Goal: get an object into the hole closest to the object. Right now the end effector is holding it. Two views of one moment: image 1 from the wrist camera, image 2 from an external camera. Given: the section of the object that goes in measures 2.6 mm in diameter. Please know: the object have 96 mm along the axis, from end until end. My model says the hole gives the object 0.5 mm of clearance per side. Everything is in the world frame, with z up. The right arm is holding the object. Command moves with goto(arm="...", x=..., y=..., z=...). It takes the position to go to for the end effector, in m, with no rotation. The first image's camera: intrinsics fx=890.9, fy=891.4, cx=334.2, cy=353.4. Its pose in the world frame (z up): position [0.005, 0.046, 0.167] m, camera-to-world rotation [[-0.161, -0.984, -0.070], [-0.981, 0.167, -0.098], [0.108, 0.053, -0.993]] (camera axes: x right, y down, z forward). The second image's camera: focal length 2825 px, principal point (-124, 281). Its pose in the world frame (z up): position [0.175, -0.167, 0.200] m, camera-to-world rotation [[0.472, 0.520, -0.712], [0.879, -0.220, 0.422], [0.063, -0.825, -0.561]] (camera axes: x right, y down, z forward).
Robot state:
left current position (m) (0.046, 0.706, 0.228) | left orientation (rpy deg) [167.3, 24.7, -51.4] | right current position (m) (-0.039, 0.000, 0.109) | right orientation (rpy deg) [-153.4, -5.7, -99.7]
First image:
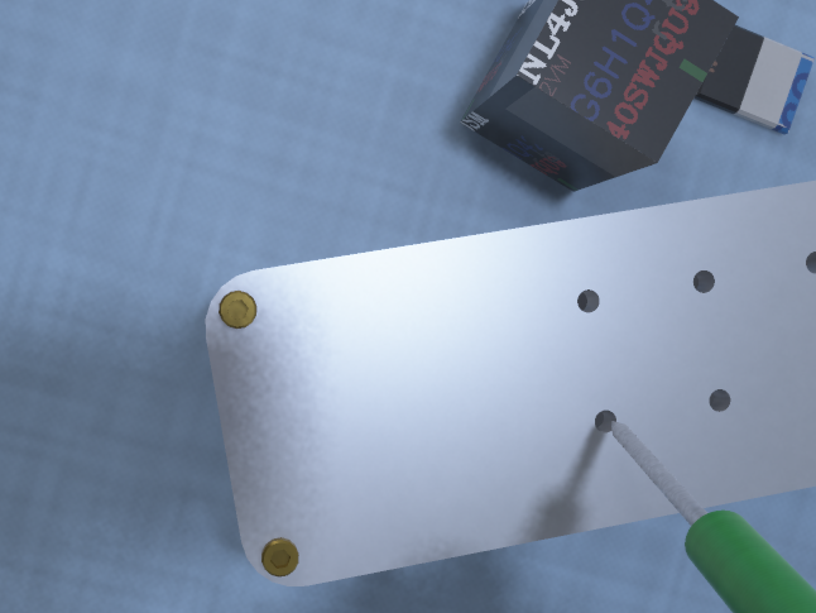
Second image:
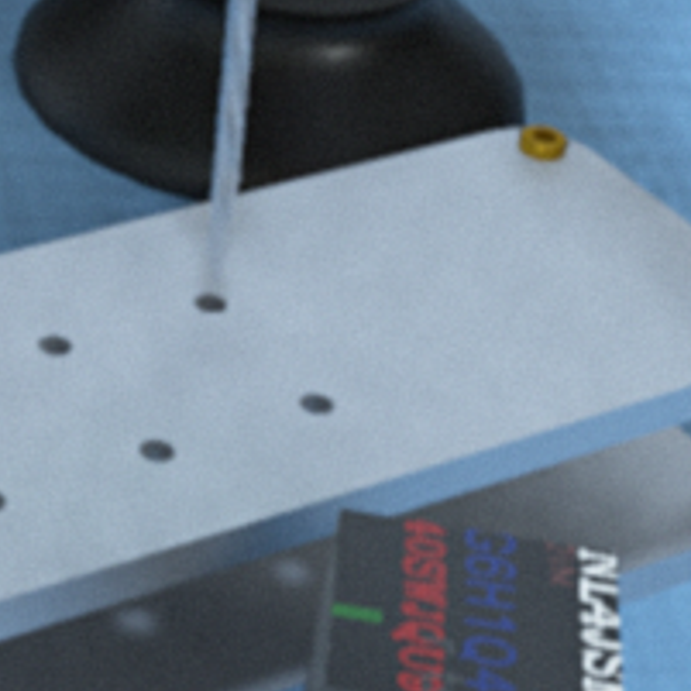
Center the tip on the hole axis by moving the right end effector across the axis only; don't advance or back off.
goto(arm="right", x=-0.039, y=0.000, z=0.109)
